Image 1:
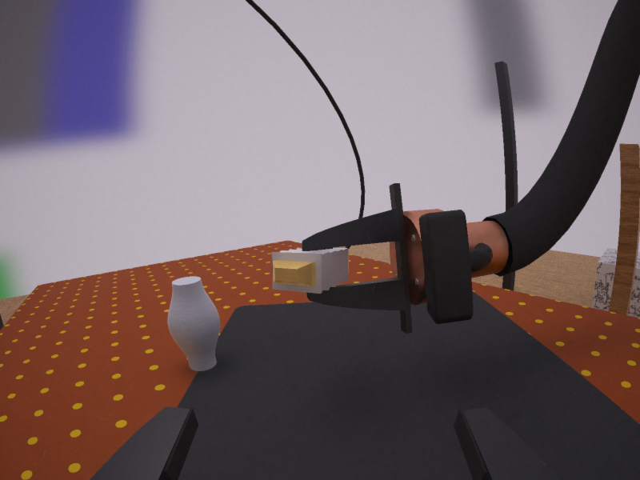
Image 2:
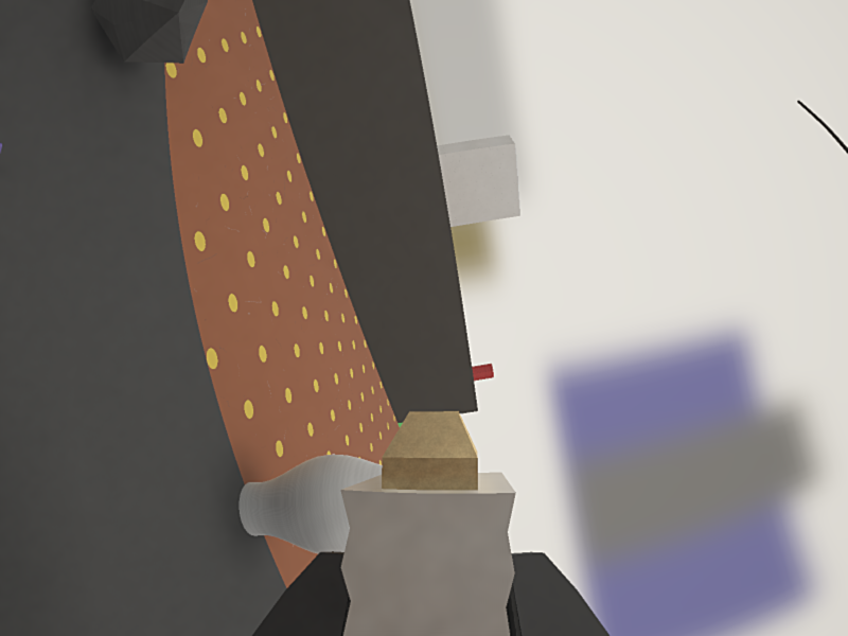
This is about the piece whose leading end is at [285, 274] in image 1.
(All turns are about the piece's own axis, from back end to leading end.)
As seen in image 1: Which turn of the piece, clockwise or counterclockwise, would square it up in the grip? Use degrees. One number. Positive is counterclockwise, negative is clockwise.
5.6
